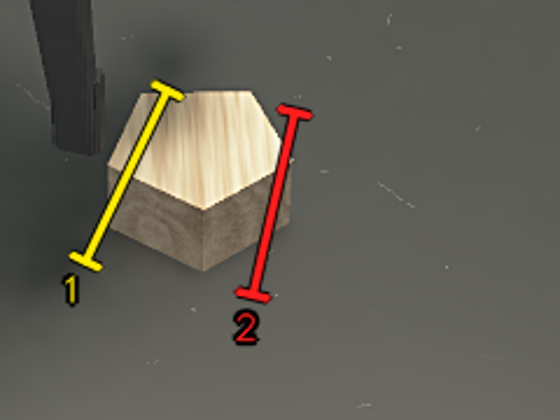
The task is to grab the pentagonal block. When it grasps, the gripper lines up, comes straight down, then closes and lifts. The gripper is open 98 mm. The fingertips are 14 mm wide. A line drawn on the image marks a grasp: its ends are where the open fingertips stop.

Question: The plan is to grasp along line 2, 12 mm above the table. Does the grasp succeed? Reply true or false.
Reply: false
